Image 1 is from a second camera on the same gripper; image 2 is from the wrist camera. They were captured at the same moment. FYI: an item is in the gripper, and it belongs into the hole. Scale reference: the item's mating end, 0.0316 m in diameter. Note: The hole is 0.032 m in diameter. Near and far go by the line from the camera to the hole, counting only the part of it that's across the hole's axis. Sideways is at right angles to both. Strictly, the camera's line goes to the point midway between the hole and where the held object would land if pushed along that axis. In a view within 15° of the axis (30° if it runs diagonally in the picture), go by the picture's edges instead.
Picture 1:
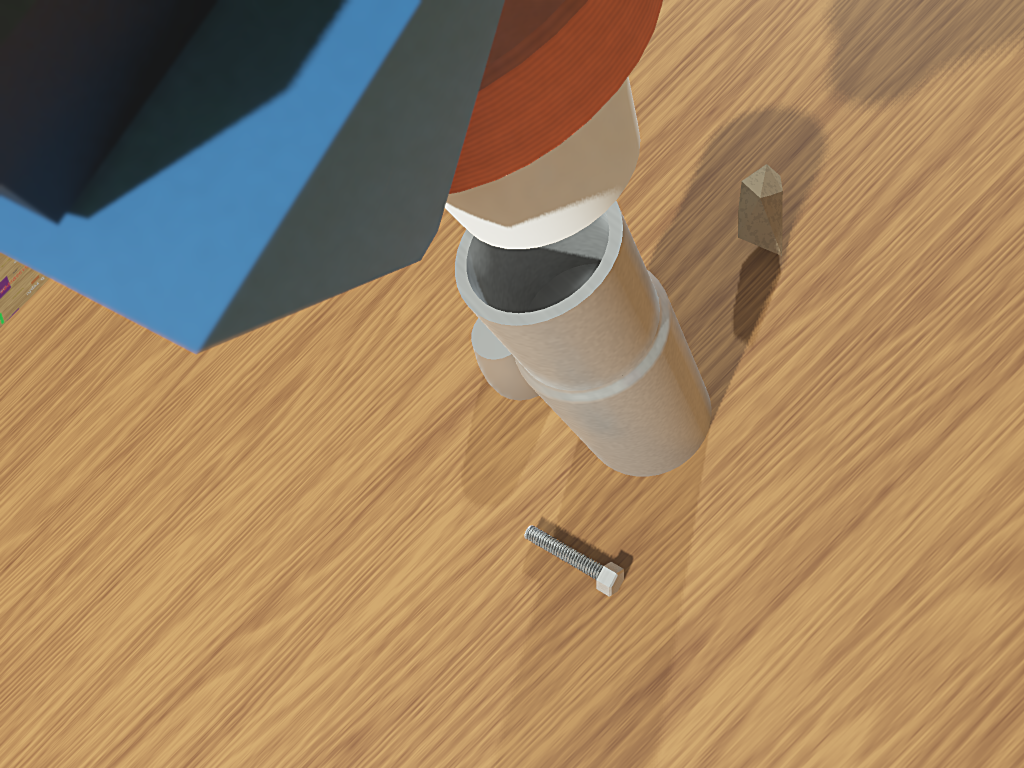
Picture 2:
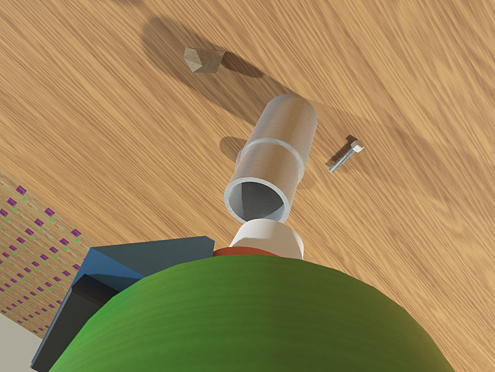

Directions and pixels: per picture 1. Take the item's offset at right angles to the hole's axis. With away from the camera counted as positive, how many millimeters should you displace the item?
22.2 mm
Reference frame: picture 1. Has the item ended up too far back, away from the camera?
No
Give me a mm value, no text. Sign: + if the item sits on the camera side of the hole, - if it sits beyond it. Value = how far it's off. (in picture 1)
22.2
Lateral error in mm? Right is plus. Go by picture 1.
8.1 mm
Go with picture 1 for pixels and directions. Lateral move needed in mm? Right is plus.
-8.1 mm
